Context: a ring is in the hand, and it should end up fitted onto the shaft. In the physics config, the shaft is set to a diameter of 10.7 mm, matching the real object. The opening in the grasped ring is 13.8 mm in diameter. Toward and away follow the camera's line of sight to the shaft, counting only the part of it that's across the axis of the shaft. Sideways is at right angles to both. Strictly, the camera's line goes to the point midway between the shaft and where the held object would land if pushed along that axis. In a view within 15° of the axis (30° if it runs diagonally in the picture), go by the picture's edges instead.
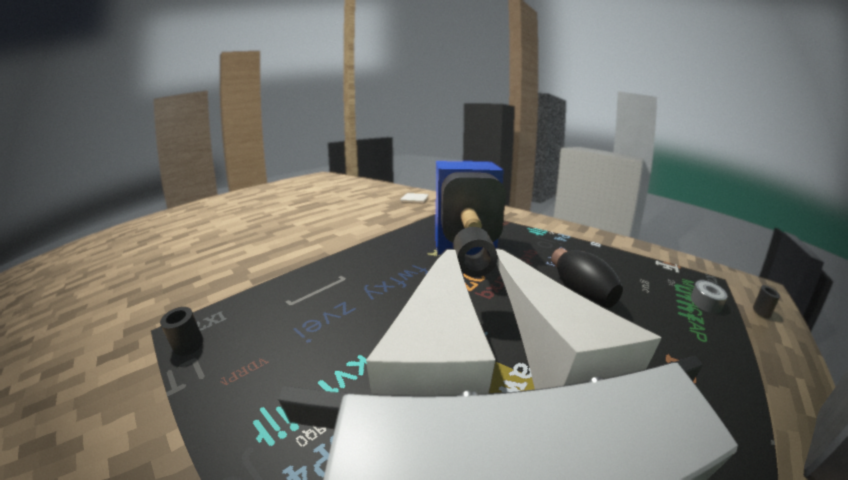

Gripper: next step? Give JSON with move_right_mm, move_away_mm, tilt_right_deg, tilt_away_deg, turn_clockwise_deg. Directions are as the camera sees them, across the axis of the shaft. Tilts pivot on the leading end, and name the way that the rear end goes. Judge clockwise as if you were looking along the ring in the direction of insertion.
{"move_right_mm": 4.8, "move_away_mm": -1.0, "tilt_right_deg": 0, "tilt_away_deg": 0, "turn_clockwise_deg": 0}
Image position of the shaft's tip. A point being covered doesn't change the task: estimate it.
(473, 227)
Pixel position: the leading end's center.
(472, 244)
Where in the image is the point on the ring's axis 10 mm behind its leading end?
(474, 251)
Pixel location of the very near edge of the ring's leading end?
(465, 228)
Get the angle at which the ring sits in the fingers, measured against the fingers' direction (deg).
0.0
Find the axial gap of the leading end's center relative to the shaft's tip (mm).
21.0
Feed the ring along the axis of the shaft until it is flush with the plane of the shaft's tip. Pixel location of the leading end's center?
(467, 231)
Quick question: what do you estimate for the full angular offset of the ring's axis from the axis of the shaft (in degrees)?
0.0
